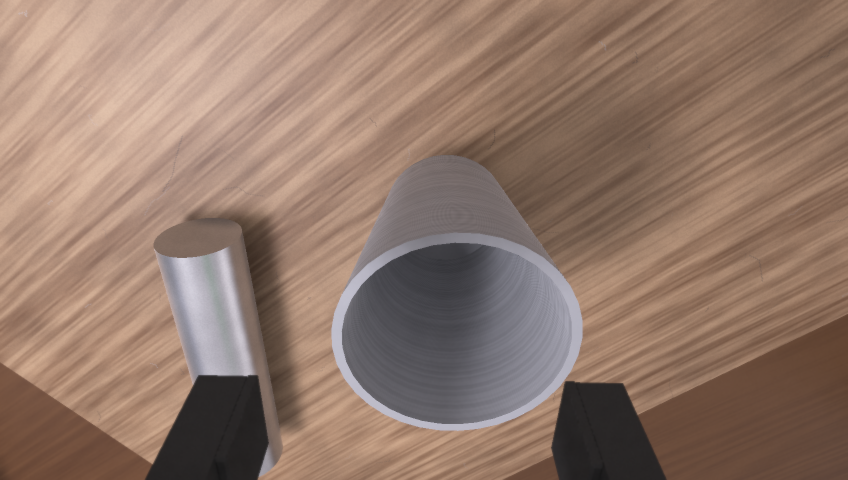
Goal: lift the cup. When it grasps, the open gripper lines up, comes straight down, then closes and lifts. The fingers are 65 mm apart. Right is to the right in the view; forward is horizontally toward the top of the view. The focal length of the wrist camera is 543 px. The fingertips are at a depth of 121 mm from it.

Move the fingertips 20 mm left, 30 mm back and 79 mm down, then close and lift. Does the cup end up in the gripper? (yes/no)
yes
